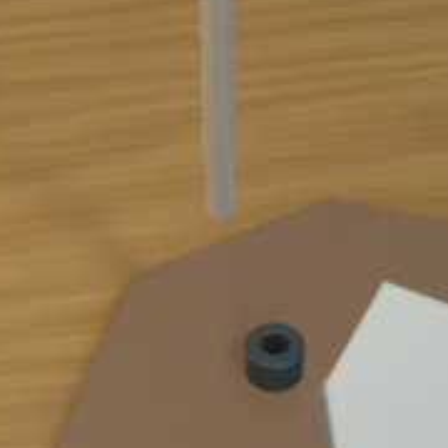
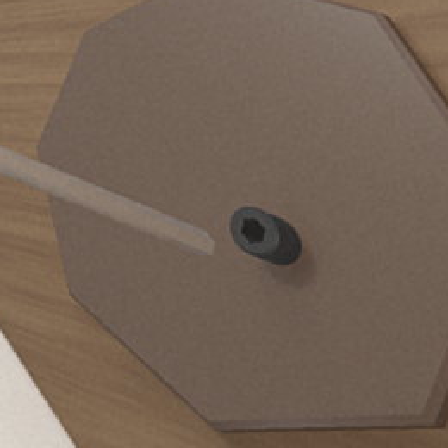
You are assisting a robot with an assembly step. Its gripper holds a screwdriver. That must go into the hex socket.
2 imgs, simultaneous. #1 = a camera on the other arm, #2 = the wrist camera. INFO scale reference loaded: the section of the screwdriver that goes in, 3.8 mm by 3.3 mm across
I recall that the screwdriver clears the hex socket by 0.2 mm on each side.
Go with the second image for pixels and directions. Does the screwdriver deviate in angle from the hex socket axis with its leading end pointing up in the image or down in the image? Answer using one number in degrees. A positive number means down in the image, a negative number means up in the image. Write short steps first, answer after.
Leading end at (204, 243)
30 mm back along its center line: (56, 183)
If it were straight, that would be at (56, 183)
The difference has a component of 0.0 px down in the image
At about 6.67 px/mm, that's 0.0 / 6.67 = 0.0 mm
Its rear end leans asin(0.0 / 30) = 0° that way
Answer: 0

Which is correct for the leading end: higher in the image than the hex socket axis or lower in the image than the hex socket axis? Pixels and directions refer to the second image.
Lower

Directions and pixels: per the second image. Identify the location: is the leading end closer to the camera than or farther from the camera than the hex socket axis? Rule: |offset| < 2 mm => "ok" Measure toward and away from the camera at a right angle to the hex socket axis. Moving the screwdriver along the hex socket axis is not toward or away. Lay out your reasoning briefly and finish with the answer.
The second image: leading end at (204, 243), hex socket at (252, 230)
The first image: leading end at (219, 210), hex socket at (274, 343)
Let g be the gap along the axis, d the offset away from the second image's camera, and s the offset downward in the second image
s ≈ 5.1 mm
In the second image it looks 5.1 mm out along the axis: 0.58 g + 0.82 d - 0.02 s = 5.1
In the first image it looks -7.5 mm across the axis (right is positive): 1.0 d + 0.07 s = -7.5
Solving: g = 20.1 mm, d = -7.9 mm
Answer: Closer

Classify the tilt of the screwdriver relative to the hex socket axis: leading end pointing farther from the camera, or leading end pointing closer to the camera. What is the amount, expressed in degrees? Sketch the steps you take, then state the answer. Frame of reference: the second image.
If it were straight, the screwdriver would be seen about 37° from end-on
It's seen about 37° from end-on
Its rear end leans 37 - 37 = 0°
Answer: 0°
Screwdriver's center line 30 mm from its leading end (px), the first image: (217, 34)
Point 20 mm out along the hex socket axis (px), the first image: (276, 243)
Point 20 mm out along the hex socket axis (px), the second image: (165, 194)
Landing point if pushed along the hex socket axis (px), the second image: (297, 281)
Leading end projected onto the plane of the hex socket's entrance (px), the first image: (221, 310)

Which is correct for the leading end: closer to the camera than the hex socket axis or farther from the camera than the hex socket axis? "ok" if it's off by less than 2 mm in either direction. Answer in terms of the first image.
Farther

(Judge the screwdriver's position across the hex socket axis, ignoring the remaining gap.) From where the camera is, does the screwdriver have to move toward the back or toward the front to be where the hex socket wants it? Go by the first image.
front

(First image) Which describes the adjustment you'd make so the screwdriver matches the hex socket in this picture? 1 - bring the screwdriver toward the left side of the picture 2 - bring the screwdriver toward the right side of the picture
2
